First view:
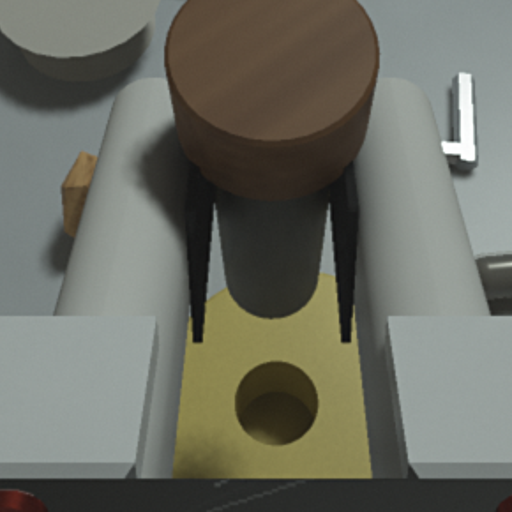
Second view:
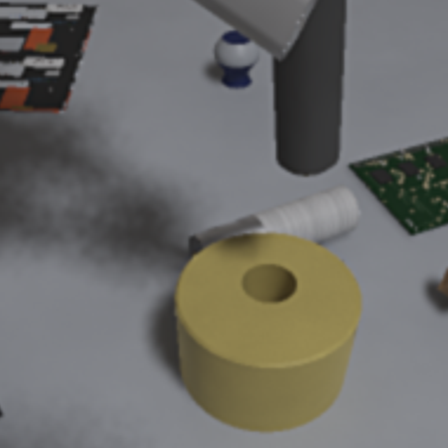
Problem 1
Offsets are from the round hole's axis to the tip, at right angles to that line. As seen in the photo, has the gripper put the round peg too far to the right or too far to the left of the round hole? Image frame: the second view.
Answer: It has put it too far to the right.

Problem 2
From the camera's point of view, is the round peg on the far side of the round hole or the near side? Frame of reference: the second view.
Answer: The near side

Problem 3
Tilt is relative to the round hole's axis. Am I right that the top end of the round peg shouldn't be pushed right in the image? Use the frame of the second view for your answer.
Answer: No

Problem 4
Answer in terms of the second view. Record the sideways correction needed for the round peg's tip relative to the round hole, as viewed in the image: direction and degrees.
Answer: Left, 6°

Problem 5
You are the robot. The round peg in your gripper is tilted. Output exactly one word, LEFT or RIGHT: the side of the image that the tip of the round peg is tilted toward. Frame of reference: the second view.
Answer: RIGHT
